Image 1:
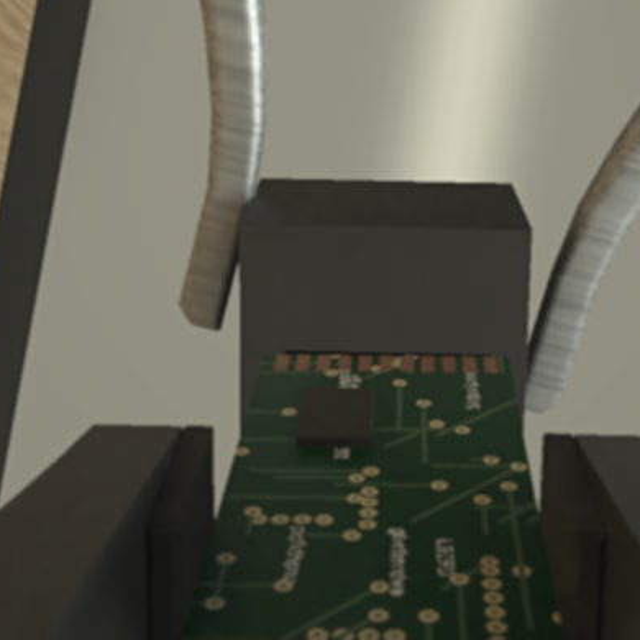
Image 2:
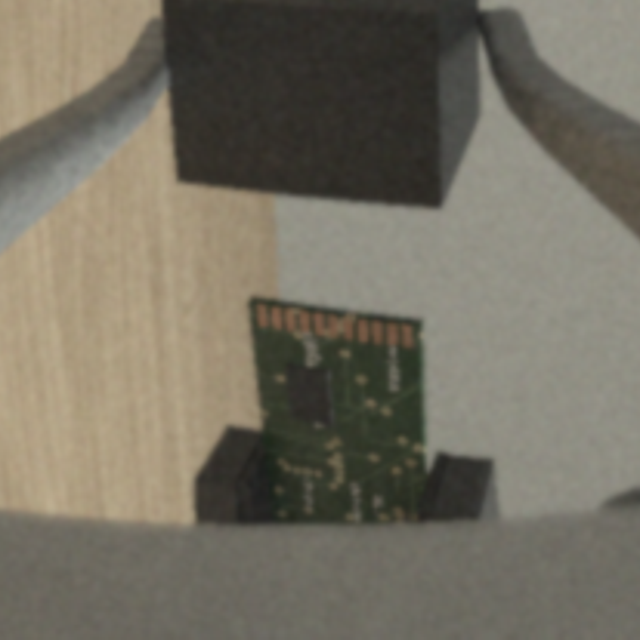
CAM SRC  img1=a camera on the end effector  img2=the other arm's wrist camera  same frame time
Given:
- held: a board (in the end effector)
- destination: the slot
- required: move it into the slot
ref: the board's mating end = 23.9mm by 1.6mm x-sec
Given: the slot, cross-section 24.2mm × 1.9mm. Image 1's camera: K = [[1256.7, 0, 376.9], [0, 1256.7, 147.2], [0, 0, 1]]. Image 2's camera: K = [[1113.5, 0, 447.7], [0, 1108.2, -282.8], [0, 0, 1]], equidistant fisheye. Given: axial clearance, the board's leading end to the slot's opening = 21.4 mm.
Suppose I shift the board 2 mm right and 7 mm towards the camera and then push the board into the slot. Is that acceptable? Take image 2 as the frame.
No. That move goes the wrong way. Tilt the board's rear end 3° towards the camera, pivoting on its tip. Shift the board 2 mm right and 7 mm away from the camera. Then slide it straight in.

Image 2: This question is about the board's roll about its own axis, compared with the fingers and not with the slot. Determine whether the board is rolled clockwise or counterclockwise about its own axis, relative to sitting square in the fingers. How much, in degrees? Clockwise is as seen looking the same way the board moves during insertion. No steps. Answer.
Counterclockwise, 1°
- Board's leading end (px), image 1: [385, 362]
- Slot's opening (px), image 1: [386, 360]
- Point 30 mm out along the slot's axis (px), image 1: [385, 475]
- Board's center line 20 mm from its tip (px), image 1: [381, 458]
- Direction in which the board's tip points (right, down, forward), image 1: [0.03, -0.23, 0.97]
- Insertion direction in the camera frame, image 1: [0.01, -0.19, 0.98]
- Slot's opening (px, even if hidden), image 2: [342, 146]
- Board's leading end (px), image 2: [334, 310]
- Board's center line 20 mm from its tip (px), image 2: [341, 419]
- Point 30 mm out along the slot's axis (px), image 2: [353, 331]
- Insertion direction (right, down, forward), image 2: [-0.02, -1.00, -0.03]
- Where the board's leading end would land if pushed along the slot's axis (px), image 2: [325, 170]
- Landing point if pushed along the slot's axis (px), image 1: [386, 295]
